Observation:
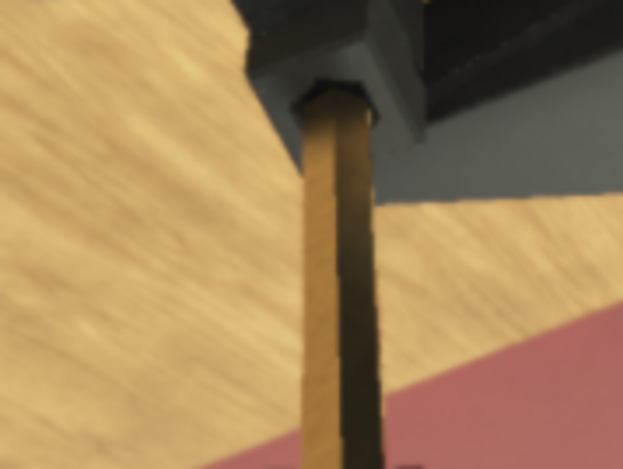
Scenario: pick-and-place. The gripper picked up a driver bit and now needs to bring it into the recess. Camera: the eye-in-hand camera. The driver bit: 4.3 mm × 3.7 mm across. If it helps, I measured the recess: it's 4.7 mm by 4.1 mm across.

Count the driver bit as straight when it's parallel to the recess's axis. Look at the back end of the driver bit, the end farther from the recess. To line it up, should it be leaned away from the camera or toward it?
Away

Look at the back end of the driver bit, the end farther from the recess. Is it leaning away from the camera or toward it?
Toward it

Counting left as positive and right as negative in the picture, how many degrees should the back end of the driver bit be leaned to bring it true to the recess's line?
2°

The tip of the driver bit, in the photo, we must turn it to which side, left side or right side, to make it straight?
right

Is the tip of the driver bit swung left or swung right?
It's swung left.

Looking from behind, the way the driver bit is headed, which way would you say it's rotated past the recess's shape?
Clockwise.
